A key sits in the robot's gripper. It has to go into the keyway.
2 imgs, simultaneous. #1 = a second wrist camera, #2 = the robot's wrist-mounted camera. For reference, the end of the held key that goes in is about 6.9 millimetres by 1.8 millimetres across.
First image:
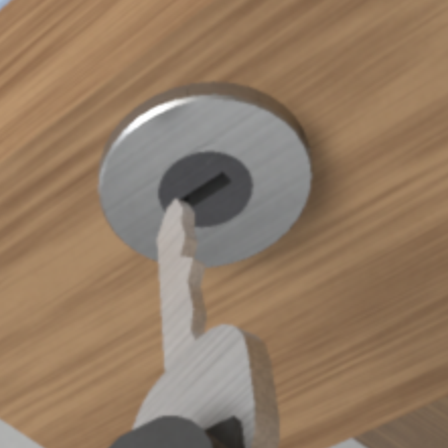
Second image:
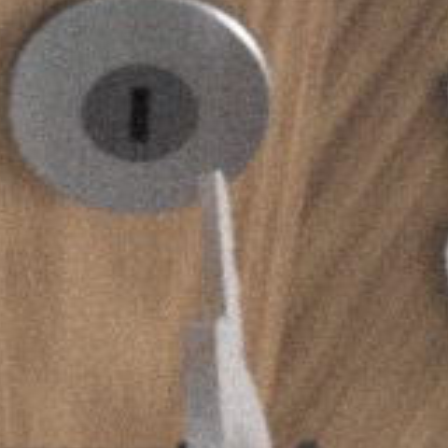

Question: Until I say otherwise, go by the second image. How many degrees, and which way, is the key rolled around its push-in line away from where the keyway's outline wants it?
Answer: 19° counterclockwise.

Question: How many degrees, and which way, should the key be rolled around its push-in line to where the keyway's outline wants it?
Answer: 19° clockwise.

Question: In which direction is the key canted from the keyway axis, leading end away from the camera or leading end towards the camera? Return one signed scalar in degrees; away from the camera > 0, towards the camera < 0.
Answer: 0

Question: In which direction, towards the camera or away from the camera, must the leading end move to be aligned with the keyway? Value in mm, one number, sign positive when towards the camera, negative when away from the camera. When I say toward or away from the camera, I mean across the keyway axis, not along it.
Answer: 1

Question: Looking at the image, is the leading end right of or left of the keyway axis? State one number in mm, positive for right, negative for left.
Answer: 8

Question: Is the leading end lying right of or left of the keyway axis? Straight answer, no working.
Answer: Right

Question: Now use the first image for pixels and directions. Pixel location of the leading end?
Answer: [177, 206]

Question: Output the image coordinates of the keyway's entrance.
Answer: [205, 190]

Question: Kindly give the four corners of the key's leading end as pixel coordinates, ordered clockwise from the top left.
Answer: [175, 198], [188, 204], [179, 215], [166, 209]

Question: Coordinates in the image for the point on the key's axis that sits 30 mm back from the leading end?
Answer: [192, 391]

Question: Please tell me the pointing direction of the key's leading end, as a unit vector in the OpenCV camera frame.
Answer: [0.00, -0.79, 0.61]

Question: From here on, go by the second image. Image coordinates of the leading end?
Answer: [214, 179]

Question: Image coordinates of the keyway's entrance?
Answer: [139, 115]

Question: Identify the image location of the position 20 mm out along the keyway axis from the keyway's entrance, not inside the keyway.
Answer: [142, 240]

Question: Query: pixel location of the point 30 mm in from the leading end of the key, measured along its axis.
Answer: [232, 401]

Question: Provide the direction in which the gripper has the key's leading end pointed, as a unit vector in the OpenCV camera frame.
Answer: [0.00, -0.79, 0.61]

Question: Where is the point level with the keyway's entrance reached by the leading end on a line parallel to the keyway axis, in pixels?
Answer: [209, 116]

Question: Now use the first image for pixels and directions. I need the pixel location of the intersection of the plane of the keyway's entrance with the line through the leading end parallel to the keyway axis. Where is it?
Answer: [173, 154]
